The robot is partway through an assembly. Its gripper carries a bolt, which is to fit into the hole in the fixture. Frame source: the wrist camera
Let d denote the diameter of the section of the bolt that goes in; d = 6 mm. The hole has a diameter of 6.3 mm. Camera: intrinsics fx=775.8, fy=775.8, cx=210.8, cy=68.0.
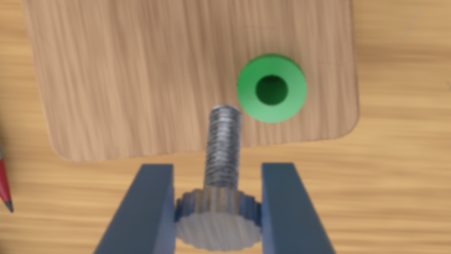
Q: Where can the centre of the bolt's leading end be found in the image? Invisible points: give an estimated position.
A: (225, 113)
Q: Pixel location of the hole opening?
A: (271, 90)
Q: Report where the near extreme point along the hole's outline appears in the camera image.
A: (272, 74)
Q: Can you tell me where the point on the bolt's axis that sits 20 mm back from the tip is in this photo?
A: (218, 216)
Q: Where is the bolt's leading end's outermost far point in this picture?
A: (226, 122)
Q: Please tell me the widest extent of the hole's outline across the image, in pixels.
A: 33 px
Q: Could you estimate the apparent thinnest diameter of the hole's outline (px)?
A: 31 px
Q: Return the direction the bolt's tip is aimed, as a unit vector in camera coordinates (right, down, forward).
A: [0.07, -0.79, 0.61]
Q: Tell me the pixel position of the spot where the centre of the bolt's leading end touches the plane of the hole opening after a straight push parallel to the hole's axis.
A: (228, 90)
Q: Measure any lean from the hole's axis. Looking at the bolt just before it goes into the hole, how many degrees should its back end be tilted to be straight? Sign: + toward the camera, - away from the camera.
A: +34°
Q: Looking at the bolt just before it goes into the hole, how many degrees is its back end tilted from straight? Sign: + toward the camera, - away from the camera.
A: -34°
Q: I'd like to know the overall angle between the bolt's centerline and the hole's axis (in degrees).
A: 34 deg
